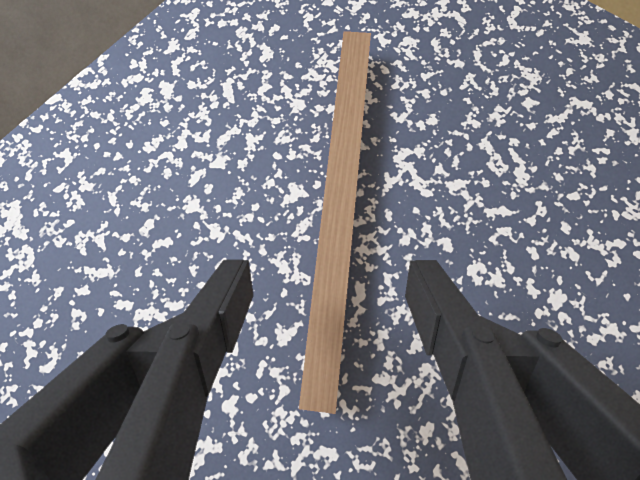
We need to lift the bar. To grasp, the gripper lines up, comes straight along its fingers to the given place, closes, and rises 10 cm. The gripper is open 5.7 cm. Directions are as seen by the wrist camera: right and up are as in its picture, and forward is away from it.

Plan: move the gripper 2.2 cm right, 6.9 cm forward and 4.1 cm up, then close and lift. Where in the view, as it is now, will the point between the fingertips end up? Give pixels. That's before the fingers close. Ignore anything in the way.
(362, 194)

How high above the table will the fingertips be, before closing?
1.5 cm

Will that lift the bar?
Yes.
